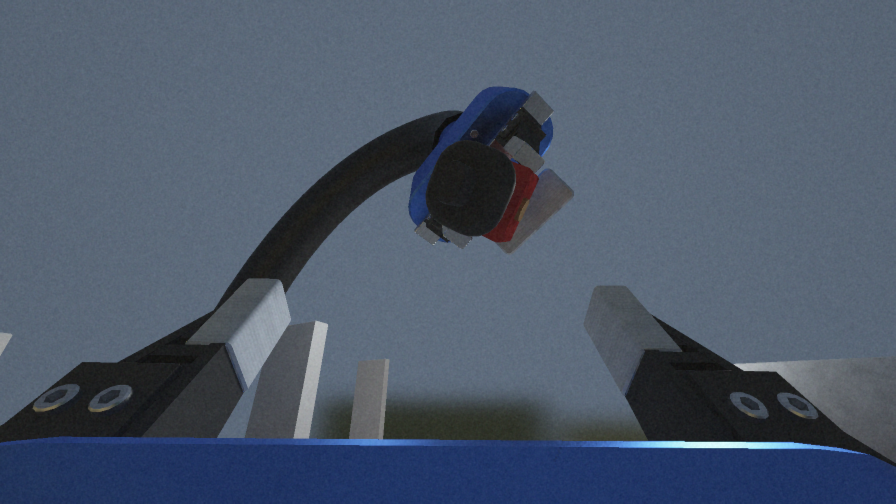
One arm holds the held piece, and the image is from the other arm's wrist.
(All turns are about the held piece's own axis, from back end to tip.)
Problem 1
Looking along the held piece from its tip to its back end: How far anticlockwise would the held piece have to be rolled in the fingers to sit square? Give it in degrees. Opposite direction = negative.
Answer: -20
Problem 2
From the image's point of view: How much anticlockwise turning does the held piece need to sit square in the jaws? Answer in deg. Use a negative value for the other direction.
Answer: -20
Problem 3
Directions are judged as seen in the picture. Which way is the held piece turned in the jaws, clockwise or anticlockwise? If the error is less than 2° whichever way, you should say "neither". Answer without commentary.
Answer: Anticlockwise
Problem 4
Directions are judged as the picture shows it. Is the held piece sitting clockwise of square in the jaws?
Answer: No
